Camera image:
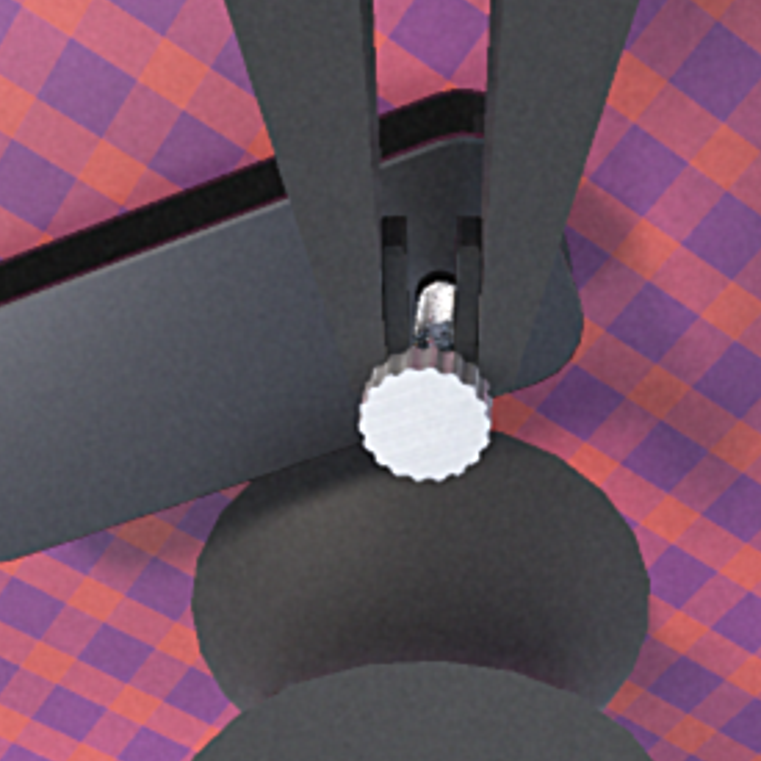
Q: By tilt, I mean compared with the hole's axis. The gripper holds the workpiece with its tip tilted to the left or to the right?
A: The tip is tilted to the right.
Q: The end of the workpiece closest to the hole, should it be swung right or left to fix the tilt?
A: It should be swung left.
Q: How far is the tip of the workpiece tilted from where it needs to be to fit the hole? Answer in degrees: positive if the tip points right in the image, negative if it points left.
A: +5°
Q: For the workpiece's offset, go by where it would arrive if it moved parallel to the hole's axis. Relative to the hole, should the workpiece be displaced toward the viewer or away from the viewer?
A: Away from the viewer
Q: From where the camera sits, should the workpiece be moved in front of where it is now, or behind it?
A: behind
